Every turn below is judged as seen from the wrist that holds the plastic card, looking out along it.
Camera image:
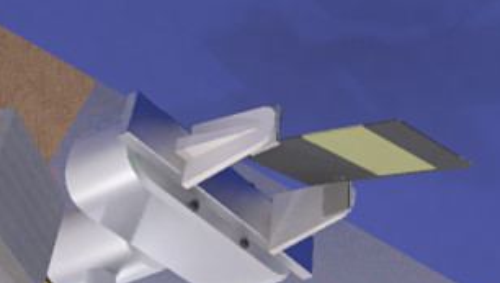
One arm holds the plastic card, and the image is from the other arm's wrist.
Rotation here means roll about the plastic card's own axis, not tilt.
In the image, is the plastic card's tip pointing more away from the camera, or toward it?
toward

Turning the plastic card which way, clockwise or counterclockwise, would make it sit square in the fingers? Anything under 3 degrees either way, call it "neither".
counterclockwise

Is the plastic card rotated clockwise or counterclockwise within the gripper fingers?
clockwise
